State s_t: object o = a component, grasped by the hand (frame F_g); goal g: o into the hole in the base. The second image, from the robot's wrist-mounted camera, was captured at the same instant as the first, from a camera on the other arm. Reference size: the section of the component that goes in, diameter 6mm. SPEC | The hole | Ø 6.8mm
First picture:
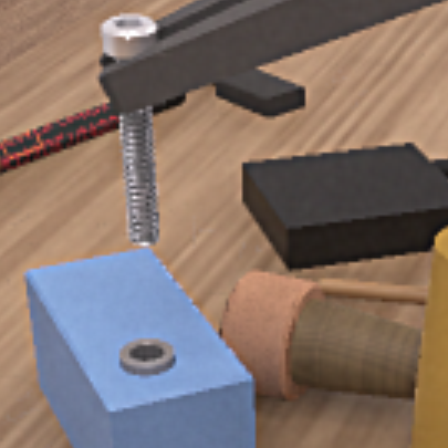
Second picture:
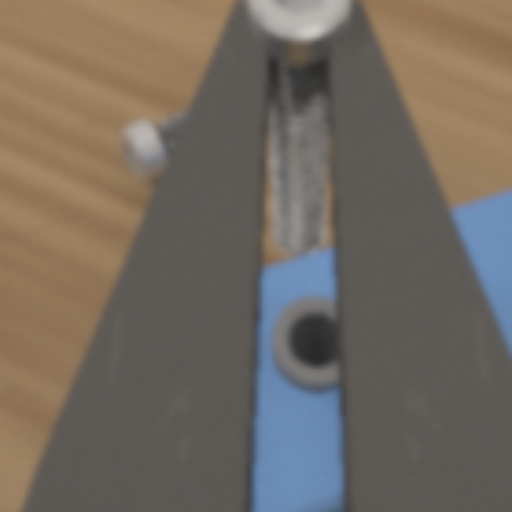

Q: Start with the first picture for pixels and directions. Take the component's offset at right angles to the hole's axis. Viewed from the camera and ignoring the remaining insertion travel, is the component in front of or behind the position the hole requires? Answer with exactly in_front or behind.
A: in_front
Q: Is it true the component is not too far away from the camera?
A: Yes
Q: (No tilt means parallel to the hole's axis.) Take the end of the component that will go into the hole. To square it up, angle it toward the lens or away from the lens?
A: Toward the lens
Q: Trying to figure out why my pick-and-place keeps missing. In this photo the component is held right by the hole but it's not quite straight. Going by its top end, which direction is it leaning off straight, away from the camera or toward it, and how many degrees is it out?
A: Toward the camera, 3°
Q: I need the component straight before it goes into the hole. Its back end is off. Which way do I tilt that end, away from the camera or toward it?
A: Away from the camera.
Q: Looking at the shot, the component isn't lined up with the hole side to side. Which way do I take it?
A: Left
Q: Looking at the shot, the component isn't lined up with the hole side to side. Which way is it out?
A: Right
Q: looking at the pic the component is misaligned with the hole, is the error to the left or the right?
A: to the right
